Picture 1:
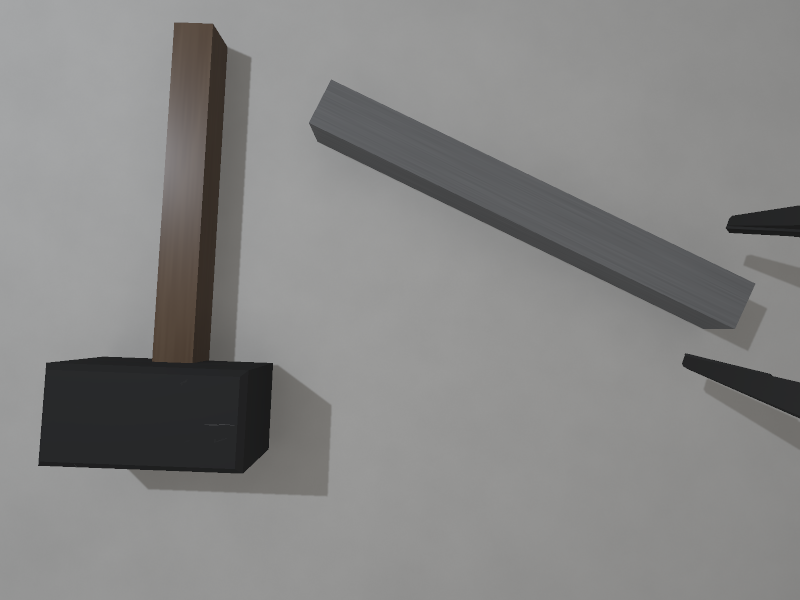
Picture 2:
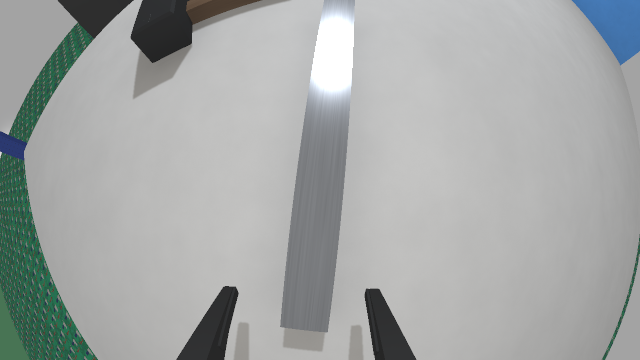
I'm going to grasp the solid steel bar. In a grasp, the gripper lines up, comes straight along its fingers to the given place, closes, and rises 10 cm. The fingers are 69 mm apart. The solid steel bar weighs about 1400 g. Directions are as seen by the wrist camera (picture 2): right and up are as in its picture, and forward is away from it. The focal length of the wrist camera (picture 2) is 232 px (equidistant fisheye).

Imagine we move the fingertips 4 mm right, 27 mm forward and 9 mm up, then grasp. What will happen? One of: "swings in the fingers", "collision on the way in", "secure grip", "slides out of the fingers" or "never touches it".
swings in the fingers

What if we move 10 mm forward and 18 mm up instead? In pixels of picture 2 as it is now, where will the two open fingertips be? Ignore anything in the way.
(240, 253) and (363, 254)

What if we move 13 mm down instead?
(240, 309) and (363, 312)

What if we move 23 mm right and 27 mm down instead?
(282, 332) and (400, 326)

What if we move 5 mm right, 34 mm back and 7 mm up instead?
(220, 311) and (391, 313)

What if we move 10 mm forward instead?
(242, 282) and (361, 284)
